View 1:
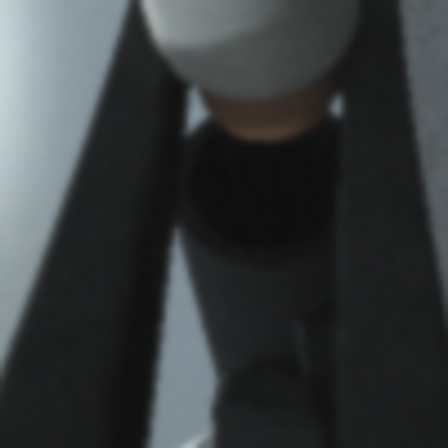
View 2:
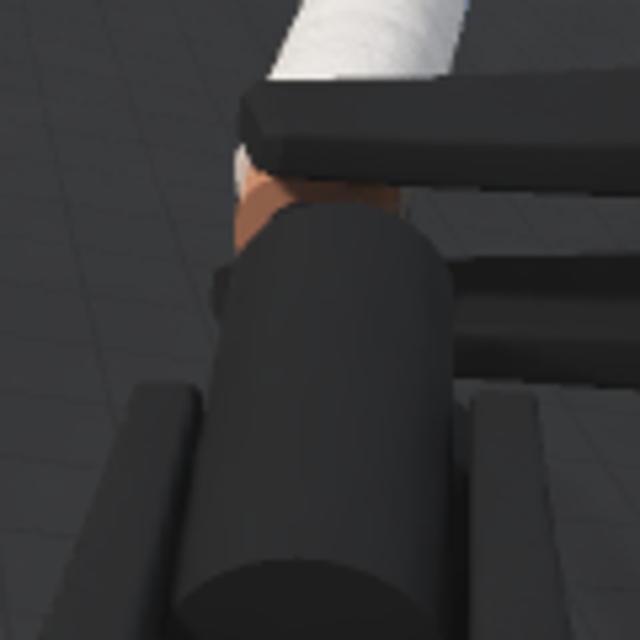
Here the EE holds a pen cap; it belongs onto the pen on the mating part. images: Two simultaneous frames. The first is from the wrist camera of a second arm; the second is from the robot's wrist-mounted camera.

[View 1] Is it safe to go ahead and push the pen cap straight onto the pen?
Not yet. Tilt the pen cap's rear end 2° to the right and 5° further from the camera, pivoting on its leading end. Shift the pen cap 2.3 mm to the right and 4.6 mm further from the camera. Then push it straight on.
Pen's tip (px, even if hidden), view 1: (278, 113)
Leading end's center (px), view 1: (269, 178)
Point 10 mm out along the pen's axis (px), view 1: (289, 160)
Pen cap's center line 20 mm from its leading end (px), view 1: (286, 276)
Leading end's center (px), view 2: (341, 299)
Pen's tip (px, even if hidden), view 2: (291, 277)
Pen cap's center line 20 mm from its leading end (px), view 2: (328, 425)
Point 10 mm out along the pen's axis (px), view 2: (271, 334)
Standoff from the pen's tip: 3.8 mm
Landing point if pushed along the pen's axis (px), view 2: (348, 277)
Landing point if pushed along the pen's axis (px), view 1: (264, 160)

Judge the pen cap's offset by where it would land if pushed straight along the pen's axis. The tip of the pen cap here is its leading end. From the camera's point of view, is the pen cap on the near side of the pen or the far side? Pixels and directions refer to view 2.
The near side.

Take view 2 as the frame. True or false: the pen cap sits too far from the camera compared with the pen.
False
